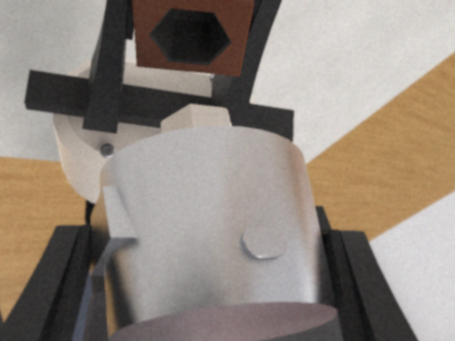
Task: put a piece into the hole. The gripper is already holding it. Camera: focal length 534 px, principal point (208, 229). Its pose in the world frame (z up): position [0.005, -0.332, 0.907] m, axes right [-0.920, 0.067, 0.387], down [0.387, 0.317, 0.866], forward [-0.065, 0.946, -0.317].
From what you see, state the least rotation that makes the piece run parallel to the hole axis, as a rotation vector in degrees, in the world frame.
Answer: [4, 10, -1]
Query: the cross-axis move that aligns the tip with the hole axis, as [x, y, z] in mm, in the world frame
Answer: [1.7, -4.3, -1.3]
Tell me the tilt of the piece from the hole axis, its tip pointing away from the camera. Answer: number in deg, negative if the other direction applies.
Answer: -3
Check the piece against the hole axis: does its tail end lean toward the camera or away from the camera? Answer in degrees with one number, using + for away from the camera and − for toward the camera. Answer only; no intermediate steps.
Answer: 3
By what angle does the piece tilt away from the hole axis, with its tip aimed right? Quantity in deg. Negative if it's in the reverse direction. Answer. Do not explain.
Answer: -10
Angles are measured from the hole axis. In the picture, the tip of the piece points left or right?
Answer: left
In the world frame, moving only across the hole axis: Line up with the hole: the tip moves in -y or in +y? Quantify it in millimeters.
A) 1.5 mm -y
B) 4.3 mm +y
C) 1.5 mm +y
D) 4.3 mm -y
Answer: D
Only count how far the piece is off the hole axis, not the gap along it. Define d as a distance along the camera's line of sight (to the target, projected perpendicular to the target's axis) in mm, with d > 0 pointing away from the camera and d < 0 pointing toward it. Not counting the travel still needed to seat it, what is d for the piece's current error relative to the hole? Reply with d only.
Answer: 4.0
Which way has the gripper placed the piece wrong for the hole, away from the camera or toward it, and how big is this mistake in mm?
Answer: Away from the camera, 4.0 mm.
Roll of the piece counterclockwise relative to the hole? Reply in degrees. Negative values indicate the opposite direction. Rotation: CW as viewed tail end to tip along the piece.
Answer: -16
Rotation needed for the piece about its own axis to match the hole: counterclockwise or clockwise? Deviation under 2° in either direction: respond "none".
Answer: counterclockwise
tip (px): (197, 124)
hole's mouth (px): (190, 38)
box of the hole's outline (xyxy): [153, 10, 227, 63]
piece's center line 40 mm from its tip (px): (224, 321)
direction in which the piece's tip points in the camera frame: [-0.12, -0.92, 0.36]
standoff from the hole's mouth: 18.3 mm
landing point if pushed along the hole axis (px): (202, 53)
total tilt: 11°
